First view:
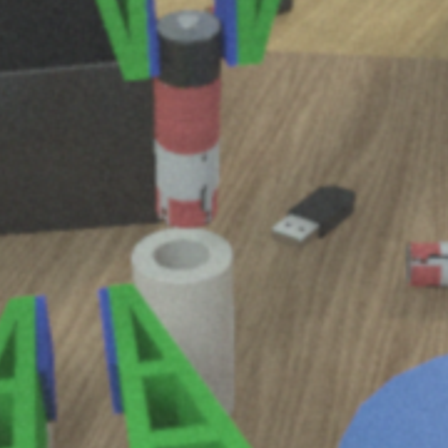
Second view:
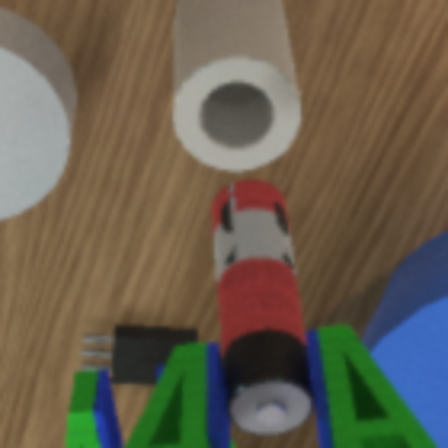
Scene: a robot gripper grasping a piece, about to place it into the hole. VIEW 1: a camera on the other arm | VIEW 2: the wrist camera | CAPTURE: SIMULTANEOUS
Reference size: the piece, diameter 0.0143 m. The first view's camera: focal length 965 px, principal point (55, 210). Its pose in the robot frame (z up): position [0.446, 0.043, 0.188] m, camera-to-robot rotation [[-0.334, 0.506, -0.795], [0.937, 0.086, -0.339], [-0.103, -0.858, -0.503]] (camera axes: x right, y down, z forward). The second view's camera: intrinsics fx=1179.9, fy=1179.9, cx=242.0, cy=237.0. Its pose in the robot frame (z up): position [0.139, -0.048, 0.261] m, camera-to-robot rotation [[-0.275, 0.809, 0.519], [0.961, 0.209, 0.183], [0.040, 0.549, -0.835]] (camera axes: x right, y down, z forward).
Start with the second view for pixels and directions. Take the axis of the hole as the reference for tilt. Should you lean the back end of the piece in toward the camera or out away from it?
toward
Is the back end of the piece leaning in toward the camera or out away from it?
away
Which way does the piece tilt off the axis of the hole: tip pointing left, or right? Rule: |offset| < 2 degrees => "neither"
neither
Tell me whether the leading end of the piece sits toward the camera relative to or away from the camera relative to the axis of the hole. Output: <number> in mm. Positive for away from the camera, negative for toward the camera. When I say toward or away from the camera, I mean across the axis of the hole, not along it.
10.0
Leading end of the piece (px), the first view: (187, 211)
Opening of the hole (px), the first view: (181, 253)
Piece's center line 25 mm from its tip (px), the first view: (187, 124)
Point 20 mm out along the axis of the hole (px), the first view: (178, 185)
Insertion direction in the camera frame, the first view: [0.10, 0.86, 0.50]
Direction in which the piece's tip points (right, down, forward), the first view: [0.08, 0.77, 0.63]
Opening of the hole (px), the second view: (237, 116)
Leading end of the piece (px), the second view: (248, 206)
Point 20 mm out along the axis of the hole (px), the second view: (241, 165)
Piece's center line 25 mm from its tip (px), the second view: (258, 298)
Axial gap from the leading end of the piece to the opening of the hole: 18.5 mm
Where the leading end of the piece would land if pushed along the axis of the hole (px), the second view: (244, 159)
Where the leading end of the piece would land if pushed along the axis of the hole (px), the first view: (189, 274)
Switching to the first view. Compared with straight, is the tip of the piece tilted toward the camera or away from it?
The tip is tilted 9° away from the camera.
